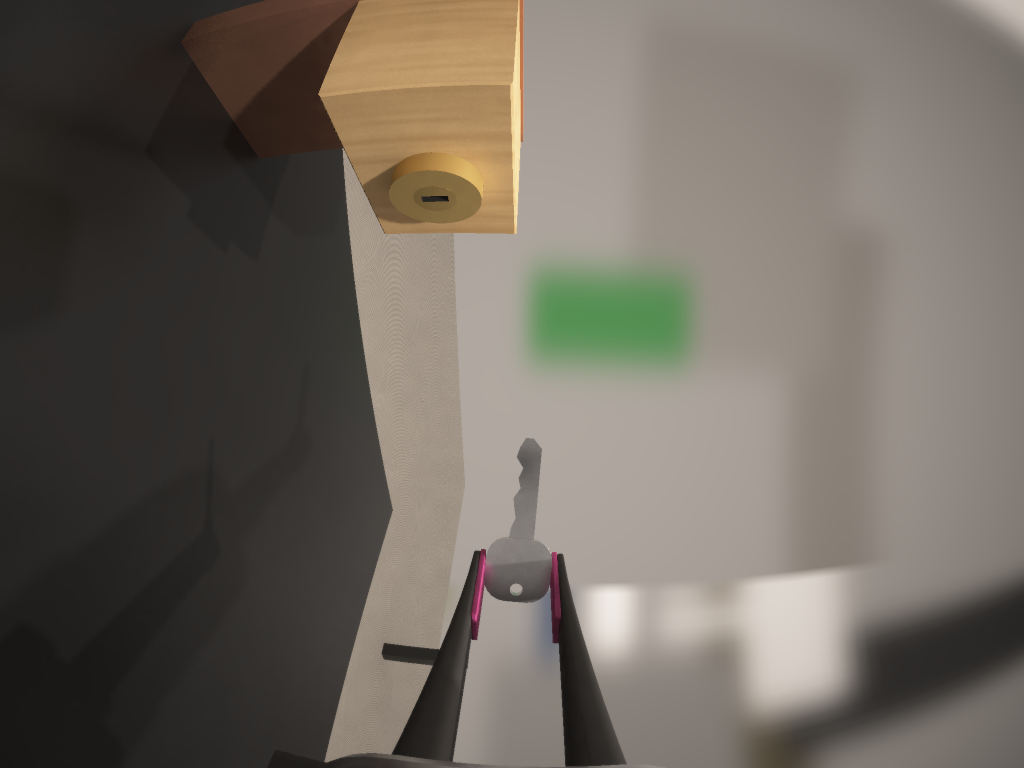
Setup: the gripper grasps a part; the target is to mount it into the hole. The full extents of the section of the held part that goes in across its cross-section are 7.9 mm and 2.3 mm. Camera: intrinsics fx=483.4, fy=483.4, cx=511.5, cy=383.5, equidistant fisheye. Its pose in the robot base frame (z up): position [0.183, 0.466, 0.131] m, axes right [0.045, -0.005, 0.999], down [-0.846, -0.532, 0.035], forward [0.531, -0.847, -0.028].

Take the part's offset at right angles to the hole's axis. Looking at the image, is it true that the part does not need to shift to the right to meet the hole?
Yes
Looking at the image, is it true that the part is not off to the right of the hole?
No
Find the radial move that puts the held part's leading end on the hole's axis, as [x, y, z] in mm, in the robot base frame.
[-7.5, 22.2, -32.4]
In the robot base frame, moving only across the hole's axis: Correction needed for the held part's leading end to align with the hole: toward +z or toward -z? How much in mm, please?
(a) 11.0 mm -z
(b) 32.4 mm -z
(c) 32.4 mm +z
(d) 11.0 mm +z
b
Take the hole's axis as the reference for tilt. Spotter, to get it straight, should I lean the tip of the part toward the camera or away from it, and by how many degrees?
Away from the camera, 5°
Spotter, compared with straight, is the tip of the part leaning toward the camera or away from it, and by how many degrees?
Toward the camera, 5°
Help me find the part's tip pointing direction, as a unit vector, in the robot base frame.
[0.92, 0.40, 0.05]
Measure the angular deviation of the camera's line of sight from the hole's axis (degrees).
55 deg
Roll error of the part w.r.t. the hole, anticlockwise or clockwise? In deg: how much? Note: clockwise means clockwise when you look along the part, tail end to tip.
0 deg
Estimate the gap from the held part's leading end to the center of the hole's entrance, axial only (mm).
70.7 mm
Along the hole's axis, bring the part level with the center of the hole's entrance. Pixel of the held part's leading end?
[535, 237]
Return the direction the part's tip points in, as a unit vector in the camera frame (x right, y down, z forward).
[0.09, -0.98, 0.15]
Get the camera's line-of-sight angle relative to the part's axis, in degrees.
88 deg
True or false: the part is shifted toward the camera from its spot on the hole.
False
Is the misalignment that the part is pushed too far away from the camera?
Yes
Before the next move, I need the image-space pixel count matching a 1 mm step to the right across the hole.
3.1
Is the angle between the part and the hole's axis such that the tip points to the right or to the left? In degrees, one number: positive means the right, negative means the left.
2
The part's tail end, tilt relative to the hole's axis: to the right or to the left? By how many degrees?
left, 2 deg
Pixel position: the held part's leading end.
[530, 438]
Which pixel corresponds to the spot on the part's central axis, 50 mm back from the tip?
[515, 594]
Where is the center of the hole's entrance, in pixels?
[435, 198]
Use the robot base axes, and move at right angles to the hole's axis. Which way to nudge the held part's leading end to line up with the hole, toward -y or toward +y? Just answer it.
+y
